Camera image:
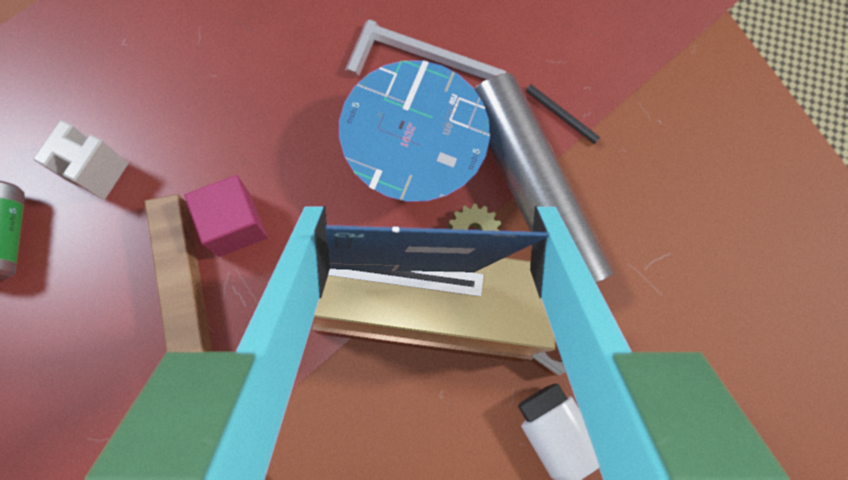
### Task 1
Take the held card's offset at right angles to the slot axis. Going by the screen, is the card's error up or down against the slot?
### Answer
The error is down on the screen.
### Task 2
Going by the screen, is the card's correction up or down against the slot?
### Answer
The correction is up on the screen.
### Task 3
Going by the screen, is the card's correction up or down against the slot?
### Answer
The correction is up on the screen.
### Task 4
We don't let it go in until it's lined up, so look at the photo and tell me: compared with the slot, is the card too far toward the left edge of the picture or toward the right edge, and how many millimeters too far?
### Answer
Toward the left edge, 1.0 mm
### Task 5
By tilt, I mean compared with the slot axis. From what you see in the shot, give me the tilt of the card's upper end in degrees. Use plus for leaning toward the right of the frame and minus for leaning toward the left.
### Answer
5°
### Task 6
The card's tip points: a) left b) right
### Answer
a
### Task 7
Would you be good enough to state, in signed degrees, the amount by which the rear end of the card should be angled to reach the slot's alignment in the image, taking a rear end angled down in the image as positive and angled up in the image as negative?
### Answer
-4°
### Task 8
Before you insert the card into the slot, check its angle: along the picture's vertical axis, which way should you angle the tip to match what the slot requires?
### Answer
Down
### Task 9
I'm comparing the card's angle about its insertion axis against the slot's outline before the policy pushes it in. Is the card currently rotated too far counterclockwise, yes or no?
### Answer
Yes.
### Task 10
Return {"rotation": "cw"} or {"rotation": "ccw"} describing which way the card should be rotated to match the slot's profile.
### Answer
{"rotation": "cw"}
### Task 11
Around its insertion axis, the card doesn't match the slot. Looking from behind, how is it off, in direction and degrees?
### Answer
Counter-clockwise by 7°
